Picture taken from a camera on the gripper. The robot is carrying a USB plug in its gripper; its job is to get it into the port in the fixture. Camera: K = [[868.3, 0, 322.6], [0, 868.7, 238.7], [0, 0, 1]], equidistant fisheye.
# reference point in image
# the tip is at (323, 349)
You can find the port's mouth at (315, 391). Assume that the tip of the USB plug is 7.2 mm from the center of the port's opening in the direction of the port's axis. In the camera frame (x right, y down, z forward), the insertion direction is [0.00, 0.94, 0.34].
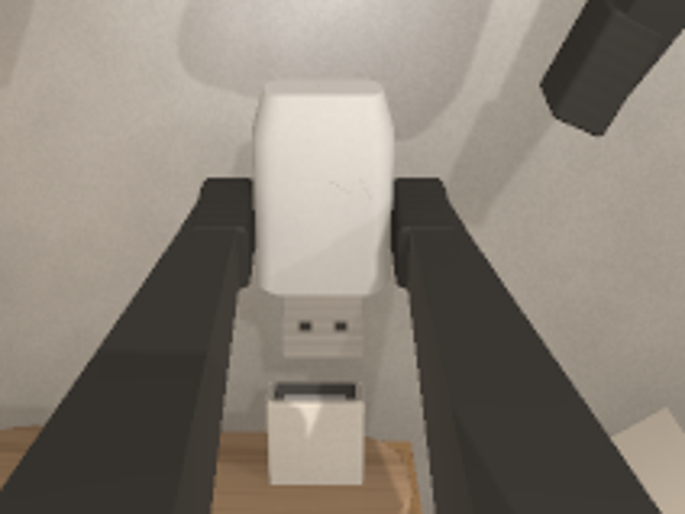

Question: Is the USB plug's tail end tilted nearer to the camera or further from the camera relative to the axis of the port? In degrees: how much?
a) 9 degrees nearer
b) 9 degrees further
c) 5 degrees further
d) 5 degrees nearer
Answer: a
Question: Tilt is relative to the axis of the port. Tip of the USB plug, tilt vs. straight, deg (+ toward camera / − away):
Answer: -9°
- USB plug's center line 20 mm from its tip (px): (323, 233)
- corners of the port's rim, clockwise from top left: (276, 383), (355, 383), (356, 399), (274, 399)
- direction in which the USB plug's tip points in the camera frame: [0.00, 0.88, 0.48]
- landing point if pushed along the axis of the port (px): (323, 390)
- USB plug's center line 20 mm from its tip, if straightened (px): (322, 224)
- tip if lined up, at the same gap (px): (315, 350)
